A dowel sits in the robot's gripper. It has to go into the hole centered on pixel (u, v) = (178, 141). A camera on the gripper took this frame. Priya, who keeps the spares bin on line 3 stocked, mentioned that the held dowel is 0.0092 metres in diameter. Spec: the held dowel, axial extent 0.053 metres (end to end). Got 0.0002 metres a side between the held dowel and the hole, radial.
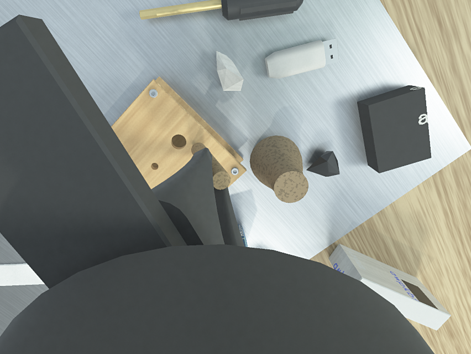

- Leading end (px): (198, 149)
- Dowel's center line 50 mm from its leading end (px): (219, 178)
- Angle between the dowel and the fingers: 14°
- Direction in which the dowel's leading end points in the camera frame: [-0.24, -0.34, 0.91]
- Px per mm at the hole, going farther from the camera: 1.5
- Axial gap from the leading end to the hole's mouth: 3.8 mm
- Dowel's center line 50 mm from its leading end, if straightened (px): (194, 179)
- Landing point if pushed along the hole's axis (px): (198, 148)

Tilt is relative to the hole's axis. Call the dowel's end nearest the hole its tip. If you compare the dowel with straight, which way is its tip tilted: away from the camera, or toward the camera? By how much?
Away from the camera, 4 degrees

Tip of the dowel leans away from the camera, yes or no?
Yes

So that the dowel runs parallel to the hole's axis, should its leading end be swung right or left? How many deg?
Right, 13°

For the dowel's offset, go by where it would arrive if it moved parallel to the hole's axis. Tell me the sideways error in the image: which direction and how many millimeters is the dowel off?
Right, 13.0 mm
